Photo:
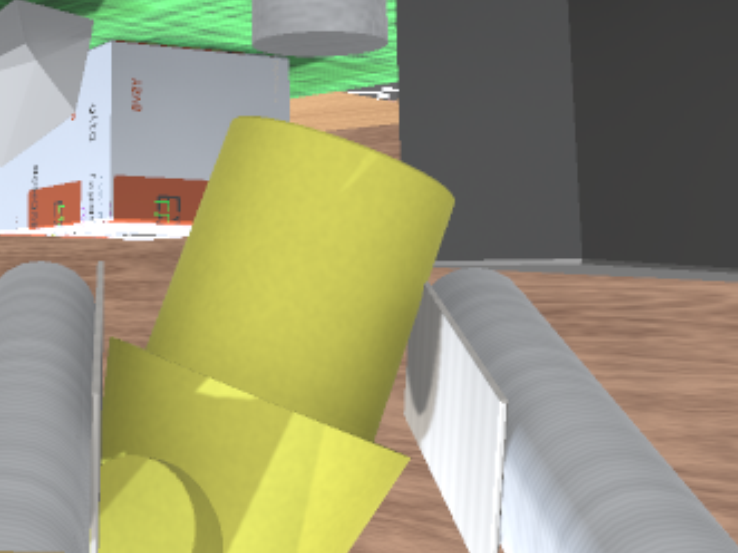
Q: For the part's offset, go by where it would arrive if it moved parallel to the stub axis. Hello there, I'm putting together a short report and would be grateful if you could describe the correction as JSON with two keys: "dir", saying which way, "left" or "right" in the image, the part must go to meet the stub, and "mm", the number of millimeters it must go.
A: {"dir": "left", "mm": 1.9}

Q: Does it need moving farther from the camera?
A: No.

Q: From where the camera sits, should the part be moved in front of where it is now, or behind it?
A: in front

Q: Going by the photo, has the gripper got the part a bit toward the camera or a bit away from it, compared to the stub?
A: A bit away from the camera, 2.2 mm.

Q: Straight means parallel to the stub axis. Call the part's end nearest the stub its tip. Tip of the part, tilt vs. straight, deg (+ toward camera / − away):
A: -4.3°

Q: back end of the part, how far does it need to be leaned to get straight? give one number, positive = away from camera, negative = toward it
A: +4.3°

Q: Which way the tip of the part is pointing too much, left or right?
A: It points too much to the right.
